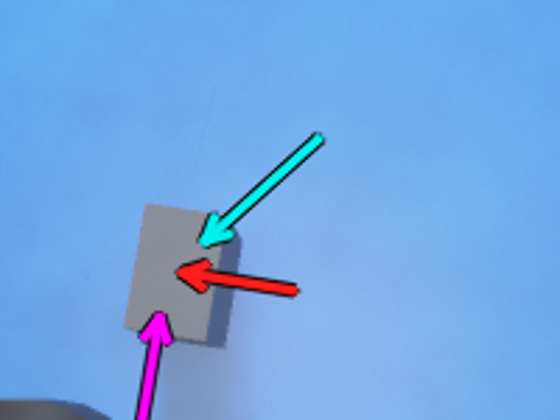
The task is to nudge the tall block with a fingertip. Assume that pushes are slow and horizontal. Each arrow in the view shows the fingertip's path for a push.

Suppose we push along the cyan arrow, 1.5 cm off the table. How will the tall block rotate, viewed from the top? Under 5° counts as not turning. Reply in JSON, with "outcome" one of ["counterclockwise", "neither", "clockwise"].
{"outcome": "counterclockwise"}
